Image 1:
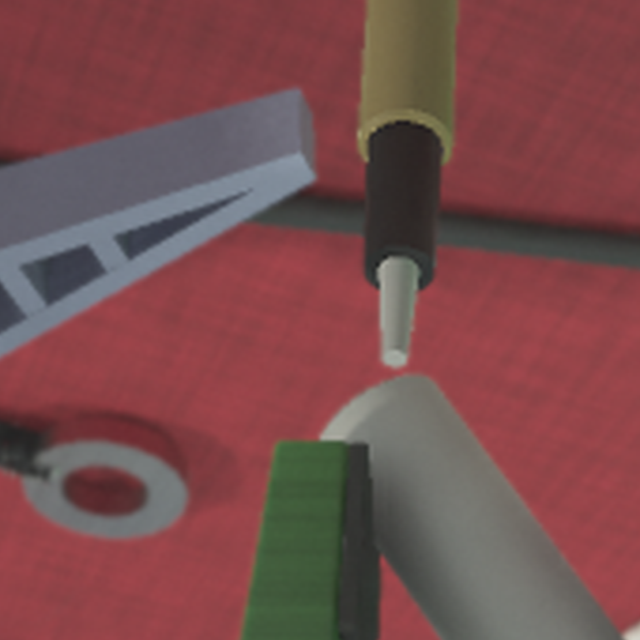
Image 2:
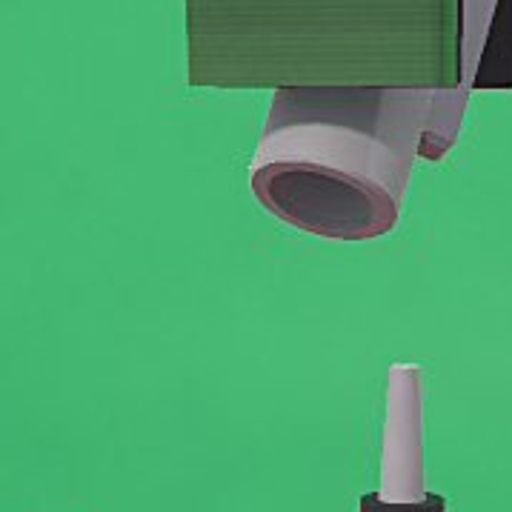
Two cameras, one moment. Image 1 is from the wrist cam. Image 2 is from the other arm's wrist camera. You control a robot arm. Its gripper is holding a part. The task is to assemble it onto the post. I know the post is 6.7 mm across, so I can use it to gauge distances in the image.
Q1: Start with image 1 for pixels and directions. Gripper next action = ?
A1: Tilt the part's back end 34° left and 5° to the near side, pivoting on its leading end. Move the part 1.2 mm right and 5.8 mm to the far side. Then push it straight on.
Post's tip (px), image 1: (394, 358)
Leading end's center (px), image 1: (375, 421)
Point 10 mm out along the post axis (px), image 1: (389, 457)
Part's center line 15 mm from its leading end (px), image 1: (484, 573)
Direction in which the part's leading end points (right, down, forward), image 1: [-0.55, -0.75, 0.38]
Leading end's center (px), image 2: (321, 201)
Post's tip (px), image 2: (404, 366)
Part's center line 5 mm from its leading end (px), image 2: (340, 138)
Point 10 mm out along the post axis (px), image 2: (407, 219)
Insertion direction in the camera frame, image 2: [0.00, 0.95, 0.31]
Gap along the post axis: 11.1 mm
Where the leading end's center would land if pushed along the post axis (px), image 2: (320, 364)
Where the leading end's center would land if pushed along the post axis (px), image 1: (381, 309)
